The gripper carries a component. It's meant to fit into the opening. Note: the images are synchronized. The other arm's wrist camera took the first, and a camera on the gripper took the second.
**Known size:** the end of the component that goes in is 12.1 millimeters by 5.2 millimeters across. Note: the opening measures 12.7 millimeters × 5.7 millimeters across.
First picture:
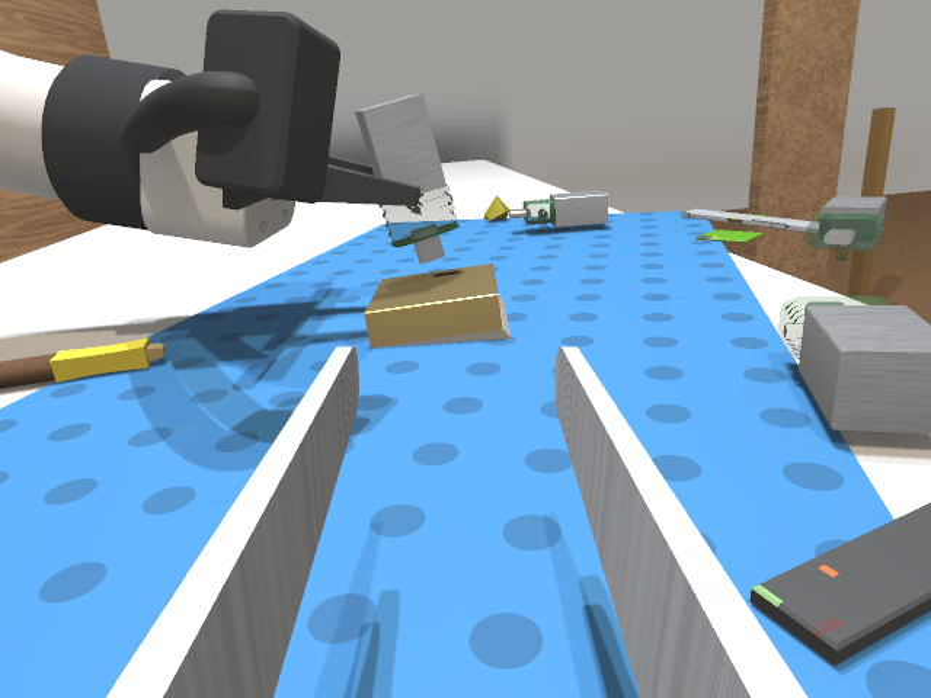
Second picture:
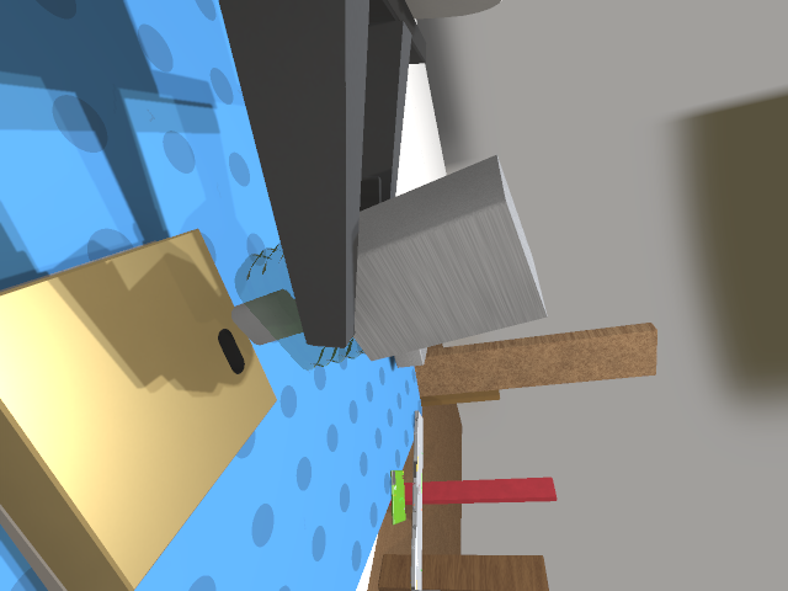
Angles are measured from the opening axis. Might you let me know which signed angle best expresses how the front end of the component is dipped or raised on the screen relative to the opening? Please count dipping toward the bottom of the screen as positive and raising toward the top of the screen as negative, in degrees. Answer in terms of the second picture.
+4°
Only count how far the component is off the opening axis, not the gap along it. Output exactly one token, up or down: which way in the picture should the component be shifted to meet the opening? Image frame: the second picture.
down
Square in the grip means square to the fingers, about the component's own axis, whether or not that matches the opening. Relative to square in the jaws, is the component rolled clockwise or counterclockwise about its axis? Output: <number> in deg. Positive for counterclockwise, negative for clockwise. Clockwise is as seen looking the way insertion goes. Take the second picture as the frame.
17
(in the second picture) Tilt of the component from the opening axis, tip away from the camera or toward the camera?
away
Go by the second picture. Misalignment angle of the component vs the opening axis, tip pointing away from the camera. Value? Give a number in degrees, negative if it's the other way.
6
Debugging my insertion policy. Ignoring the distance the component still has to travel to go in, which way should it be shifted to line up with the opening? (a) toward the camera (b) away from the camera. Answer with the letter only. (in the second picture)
b
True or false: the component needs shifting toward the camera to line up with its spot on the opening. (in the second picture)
False
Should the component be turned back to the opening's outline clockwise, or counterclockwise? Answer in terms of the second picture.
clockwise
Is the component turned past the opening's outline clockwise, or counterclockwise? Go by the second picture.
counterclockwise
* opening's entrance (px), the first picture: x=446, y=273
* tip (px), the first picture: x=432, y=259
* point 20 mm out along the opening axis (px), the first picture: x=440, y=230
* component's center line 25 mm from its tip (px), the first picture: x=416, y=205
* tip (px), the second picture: x=247, y=326
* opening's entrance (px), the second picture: x=231, y=351
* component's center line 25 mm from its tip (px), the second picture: x=330, y=298
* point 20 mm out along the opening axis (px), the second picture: x=299, y=336
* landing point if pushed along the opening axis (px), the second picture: x=223, y=331
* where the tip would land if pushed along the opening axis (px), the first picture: x=434, y=275
